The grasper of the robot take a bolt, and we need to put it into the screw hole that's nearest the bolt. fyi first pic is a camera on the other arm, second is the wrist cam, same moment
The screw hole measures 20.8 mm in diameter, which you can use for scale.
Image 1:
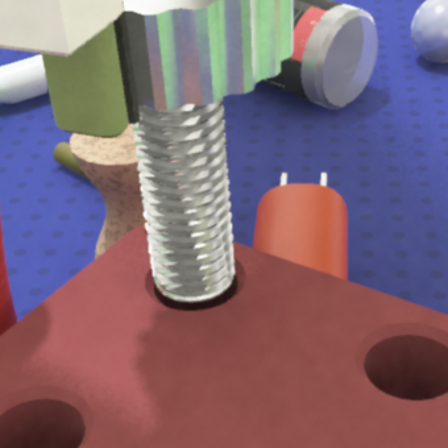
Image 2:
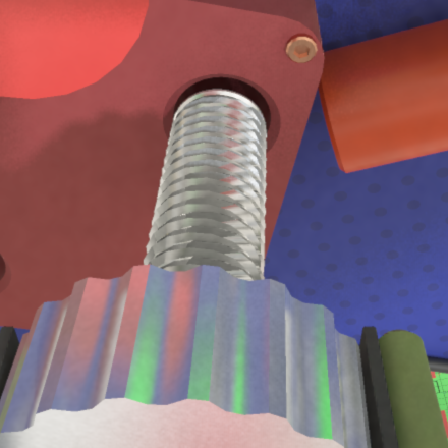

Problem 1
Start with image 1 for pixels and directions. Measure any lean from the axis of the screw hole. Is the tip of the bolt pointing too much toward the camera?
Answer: No
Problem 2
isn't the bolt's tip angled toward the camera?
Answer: no
